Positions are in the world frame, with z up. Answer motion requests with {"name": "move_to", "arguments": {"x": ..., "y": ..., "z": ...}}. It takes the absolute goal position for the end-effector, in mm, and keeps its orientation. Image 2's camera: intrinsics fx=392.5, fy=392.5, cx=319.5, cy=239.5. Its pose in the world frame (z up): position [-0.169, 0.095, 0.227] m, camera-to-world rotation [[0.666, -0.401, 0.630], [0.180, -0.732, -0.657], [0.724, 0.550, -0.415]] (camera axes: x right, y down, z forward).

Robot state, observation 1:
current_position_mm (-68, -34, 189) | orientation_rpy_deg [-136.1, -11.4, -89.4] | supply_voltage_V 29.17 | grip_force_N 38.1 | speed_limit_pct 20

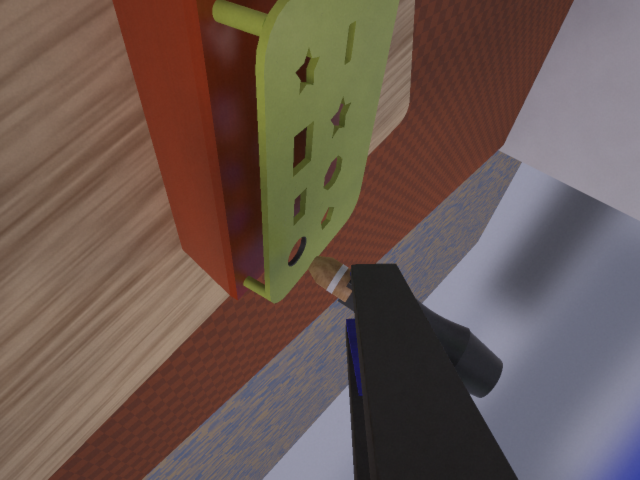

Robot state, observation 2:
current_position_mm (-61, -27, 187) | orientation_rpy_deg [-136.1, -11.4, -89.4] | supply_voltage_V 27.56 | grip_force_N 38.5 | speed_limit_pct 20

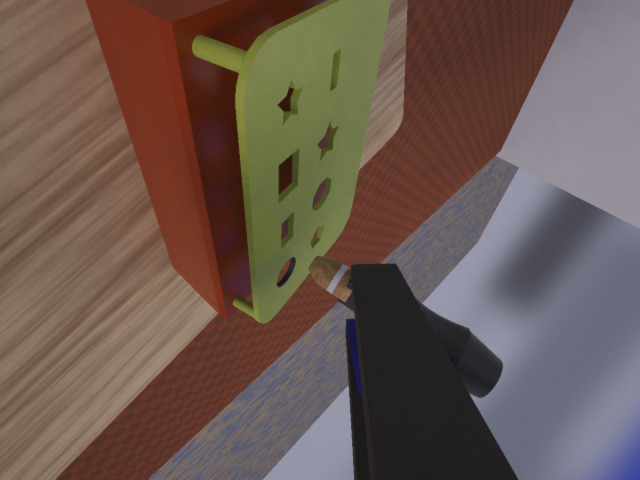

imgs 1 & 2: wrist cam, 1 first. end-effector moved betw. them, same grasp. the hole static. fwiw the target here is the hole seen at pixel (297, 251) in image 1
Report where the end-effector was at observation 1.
(-68, -34, 189)
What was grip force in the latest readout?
38.5 N
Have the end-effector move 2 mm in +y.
{"name": "move_to", "arguments": {"x": -61, "y": -25, "z": 187}}
